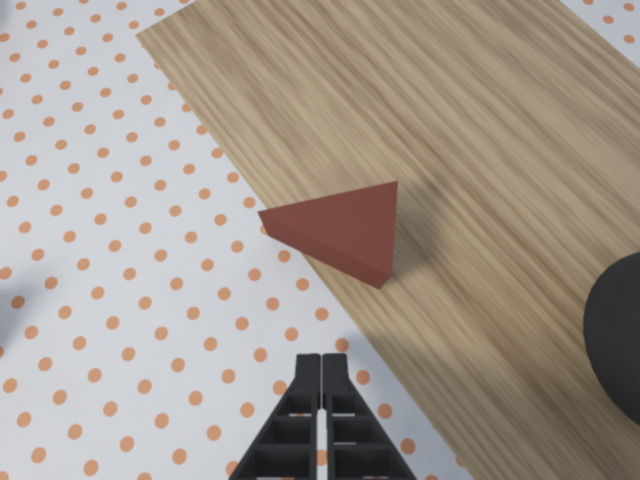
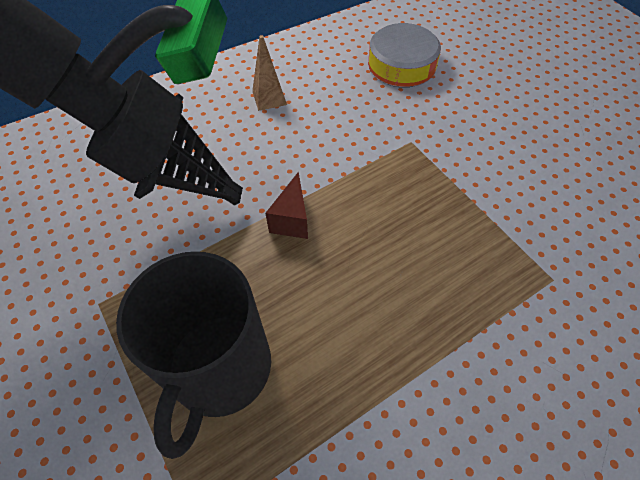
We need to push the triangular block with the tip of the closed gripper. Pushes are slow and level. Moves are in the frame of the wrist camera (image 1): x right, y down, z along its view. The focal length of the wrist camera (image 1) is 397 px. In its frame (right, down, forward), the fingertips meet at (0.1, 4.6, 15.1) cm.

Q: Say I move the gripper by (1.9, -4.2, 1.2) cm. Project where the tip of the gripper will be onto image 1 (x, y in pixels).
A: (368, 249)

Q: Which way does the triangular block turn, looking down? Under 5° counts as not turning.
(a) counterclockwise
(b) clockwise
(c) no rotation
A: a
